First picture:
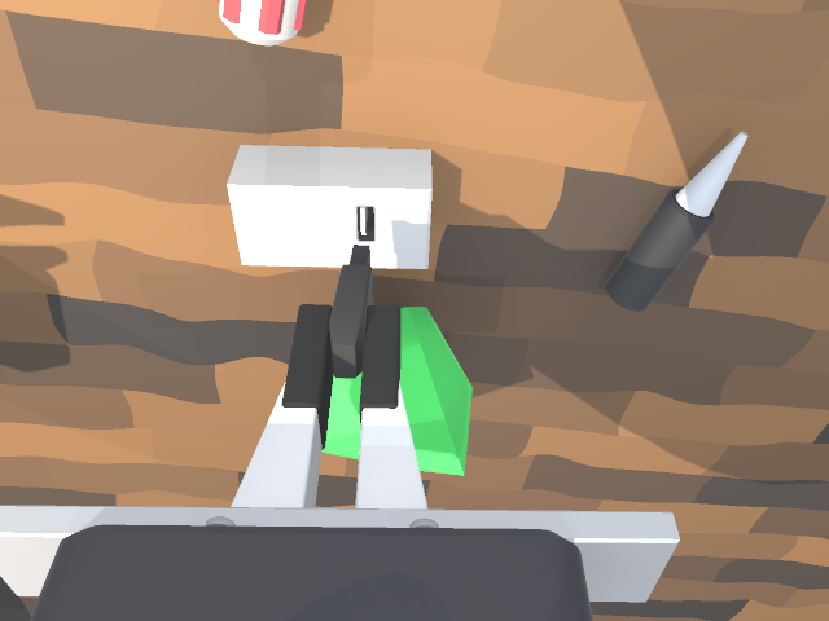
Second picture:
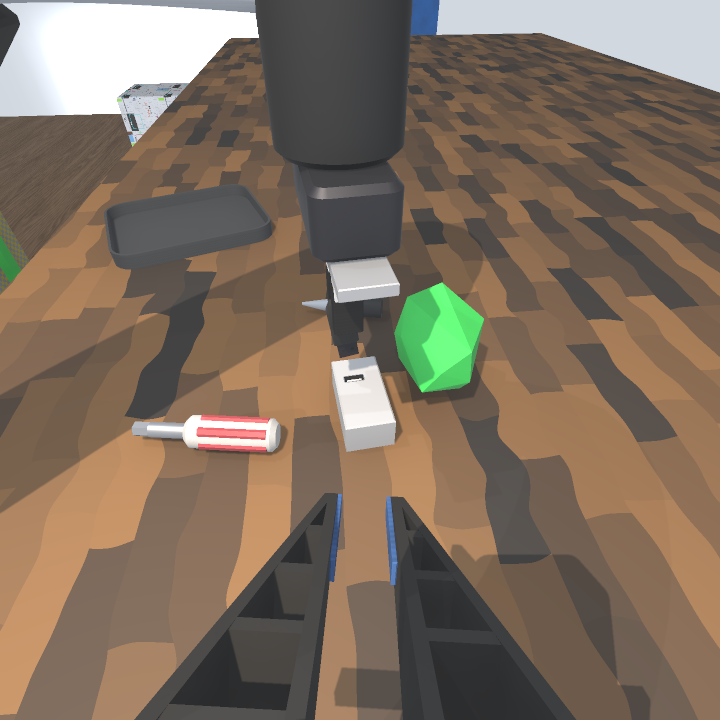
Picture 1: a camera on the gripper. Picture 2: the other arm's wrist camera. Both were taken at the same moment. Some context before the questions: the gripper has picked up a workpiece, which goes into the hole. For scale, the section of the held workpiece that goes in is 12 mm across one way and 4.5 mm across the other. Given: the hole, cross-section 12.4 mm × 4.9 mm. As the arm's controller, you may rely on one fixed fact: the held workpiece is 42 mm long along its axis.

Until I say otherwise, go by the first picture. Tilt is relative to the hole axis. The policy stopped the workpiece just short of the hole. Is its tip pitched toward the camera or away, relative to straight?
Its tip is pitched away from the camera.
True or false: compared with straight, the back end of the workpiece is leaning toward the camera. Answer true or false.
true
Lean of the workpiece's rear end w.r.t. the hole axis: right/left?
Left
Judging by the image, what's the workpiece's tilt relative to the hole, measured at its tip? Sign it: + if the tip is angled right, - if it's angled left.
3°
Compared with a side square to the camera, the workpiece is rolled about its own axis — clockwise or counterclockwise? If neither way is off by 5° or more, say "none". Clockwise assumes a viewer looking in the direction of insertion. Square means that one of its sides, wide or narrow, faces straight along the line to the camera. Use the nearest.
Counterclockwise
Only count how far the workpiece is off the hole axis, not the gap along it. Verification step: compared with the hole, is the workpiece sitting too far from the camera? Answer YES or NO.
NO
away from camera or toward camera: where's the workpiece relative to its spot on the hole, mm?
toward camera, 2.9 mm
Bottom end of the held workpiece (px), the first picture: (362, 263)
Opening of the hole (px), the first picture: (365, 224)
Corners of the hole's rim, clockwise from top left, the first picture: (356, 206), (373, 206), (374, 240), (358, 240)
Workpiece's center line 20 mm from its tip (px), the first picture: (354, 306)
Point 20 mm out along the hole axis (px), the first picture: (362, 267)
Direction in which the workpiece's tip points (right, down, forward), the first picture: [0.04, -0.59, 0.81]
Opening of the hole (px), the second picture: (354, 378)
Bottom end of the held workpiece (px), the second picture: (348, 353)
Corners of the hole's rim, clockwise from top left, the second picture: (343, 376), (362, 374), (364, 379), (345, 382)
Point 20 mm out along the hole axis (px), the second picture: (353, 355)
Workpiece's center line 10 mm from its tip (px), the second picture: (346, 342)
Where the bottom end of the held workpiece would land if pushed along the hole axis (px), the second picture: (349, 378)
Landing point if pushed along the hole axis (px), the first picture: (366, 216)
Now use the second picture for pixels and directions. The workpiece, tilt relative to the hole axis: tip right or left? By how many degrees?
7° right
